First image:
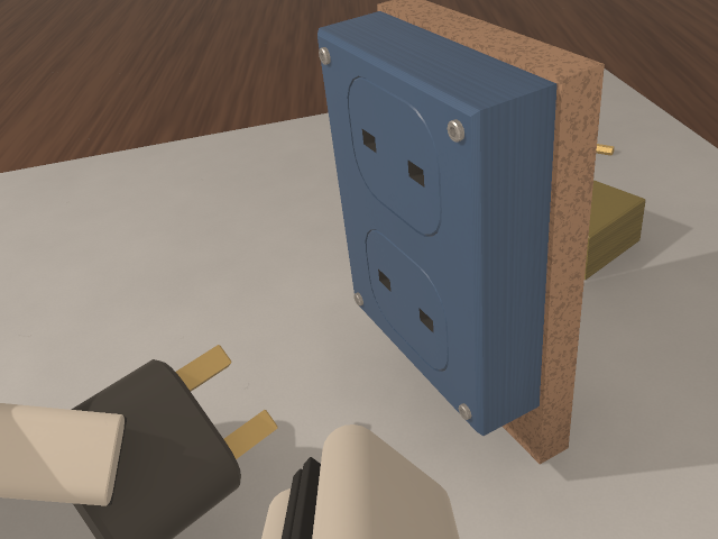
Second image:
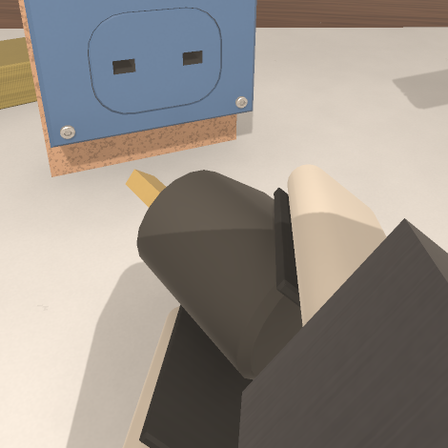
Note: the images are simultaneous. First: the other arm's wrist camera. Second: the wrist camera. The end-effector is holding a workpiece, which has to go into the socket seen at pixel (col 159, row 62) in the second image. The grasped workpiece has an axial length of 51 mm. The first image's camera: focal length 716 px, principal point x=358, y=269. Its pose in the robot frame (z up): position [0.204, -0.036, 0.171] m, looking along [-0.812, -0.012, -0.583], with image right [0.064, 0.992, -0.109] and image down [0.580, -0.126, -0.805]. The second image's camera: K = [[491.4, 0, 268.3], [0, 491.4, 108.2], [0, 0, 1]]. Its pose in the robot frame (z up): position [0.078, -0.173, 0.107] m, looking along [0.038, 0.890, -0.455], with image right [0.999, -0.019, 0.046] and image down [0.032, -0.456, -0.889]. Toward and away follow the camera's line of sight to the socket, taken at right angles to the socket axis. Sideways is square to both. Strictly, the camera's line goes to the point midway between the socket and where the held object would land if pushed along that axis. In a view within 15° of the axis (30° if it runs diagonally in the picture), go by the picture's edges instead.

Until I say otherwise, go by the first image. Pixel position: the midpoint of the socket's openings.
x=404, y=299
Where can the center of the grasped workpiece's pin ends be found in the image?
x=247, y=386
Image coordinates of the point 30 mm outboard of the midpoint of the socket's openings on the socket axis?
x=307, y=342
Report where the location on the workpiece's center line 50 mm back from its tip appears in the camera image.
x=82, y=500
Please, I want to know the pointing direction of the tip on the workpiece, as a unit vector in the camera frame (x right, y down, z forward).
[0.72, -0.47, 0.52]
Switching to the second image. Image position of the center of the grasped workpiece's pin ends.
x=172, y=190
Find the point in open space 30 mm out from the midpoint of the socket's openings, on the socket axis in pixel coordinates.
x=188, y=101
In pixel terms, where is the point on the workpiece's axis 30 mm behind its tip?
x=248, y=258
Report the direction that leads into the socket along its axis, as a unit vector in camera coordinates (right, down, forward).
[-0.44, -0.43, 0.79]
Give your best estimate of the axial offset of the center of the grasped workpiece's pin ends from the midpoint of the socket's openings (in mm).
46 mm
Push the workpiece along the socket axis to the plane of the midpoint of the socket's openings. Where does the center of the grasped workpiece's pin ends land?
x=131, y=110
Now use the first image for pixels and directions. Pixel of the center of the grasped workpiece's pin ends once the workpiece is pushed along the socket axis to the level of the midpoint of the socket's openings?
x=390, y=322
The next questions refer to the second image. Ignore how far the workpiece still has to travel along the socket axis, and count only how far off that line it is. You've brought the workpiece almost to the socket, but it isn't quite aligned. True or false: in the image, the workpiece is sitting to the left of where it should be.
True
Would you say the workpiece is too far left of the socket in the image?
Yes
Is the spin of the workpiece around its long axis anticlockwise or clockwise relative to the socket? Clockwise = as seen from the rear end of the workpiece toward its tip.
clockwise
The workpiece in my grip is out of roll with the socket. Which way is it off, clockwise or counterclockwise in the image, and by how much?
Clockwise, by 40°.
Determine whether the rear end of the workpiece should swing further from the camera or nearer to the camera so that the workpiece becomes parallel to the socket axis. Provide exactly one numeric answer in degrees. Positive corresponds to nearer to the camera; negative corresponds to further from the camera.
6
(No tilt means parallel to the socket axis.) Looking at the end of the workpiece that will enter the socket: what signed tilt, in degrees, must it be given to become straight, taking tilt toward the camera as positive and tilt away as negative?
-6°
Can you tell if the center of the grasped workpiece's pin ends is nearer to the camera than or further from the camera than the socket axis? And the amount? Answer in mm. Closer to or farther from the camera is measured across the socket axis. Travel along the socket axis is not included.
further, 10 mm
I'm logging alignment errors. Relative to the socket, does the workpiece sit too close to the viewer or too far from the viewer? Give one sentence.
It sits too far from the viewer.
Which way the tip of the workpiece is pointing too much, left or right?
It points too much to the left.
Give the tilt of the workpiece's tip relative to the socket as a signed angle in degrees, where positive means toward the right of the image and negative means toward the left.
-14°
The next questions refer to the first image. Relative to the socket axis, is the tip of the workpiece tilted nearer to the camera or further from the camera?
further
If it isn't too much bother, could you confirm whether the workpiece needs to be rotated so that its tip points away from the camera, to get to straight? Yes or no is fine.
No
